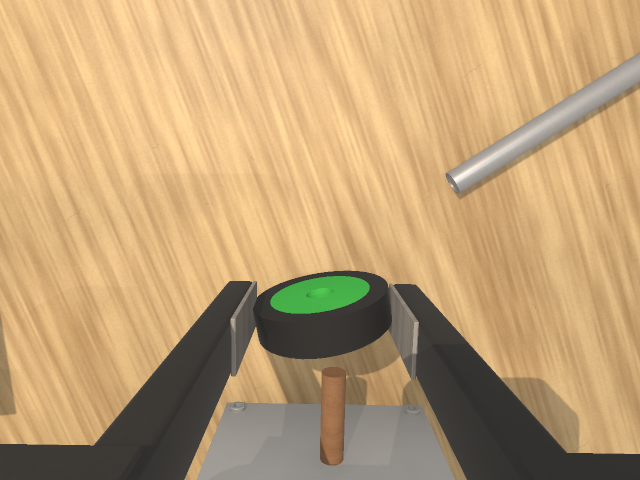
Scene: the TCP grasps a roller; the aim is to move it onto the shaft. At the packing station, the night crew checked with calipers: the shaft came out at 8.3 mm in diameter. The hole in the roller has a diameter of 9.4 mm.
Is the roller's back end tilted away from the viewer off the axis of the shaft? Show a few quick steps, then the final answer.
Leading end at x=325, y=326
10 mm back along its center line: x=320, y=299
If it were straight, that would be at x=326, y=298
The difference has a component of 0.7 px toward the viewer
At about 0.82 px/mm, that's 0.7 / 0.82 = 0.9 mm
Its back end leans asin(0.9 / 10) = 5° that way, so its leading end points away from the viewer
=> No
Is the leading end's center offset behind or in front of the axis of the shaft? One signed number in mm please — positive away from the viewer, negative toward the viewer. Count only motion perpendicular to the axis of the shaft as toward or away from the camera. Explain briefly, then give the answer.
Leading end at x=325, y=326, shaft at x=333, y=372
Gap along the axis ≈ 13.8 mm
Pushed straight on, it lands at x=324, y=364
Its miss has a component of 7.6 px away from the viewer
Scale that way ≈ 1.26 px/mm
Offset = 7.6 / 1.26 = 6.0 mm
=> 6.0
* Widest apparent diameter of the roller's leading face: 135 px
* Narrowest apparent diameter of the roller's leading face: 56 px
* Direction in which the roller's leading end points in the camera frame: [0.16, 0.96, 0.22]
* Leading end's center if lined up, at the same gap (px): x=335, y=332
